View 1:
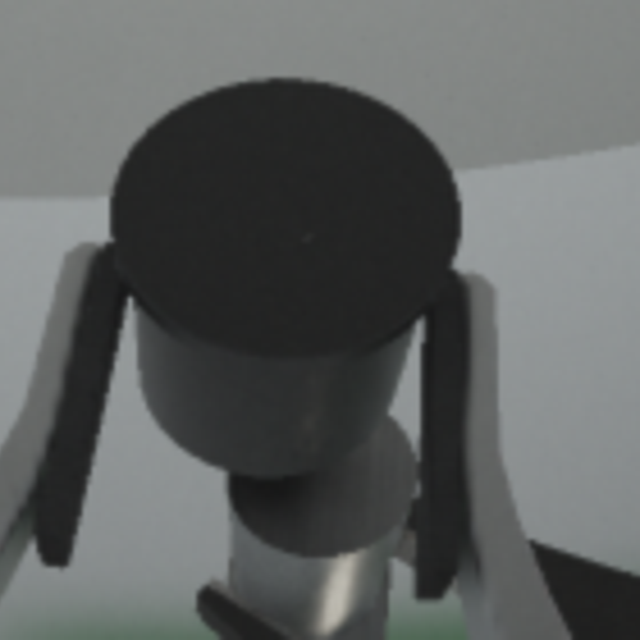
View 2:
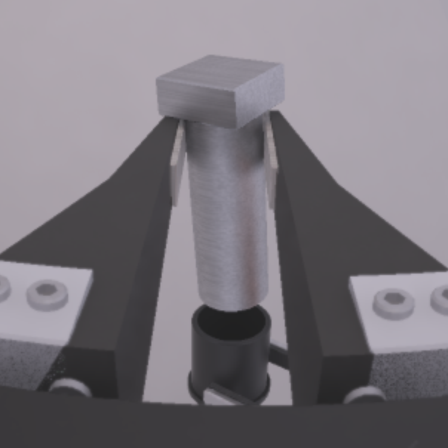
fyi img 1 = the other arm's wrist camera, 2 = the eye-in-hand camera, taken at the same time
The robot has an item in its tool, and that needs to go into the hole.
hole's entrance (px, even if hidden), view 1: (269, 365)
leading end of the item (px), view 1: (321, 473)
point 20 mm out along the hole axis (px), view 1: (260, 435)
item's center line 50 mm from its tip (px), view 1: (310, 567)
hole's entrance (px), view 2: (231, 319)
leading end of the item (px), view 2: (233, 290)
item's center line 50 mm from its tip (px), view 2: (225, 143)
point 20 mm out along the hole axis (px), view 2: (233, 271)
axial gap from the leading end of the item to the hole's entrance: 19 mm
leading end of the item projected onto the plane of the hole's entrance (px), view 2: (231, 336)
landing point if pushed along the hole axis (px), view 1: (337, 410)
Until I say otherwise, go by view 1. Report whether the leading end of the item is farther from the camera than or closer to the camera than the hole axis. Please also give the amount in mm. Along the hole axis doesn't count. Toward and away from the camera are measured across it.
closer, 4 mm
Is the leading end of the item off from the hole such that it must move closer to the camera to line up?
no
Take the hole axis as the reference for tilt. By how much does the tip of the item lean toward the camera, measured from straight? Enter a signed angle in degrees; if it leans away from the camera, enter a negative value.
4°
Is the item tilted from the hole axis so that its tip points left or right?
left
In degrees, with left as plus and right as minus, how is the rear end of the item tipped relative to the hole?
-2°
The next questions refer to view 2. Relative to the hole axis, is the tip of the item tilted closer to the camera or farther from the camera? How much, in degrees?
0 degrees
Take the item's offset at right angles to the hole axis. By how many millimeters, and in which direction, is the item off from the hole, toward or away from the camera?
9 mm toward the camera
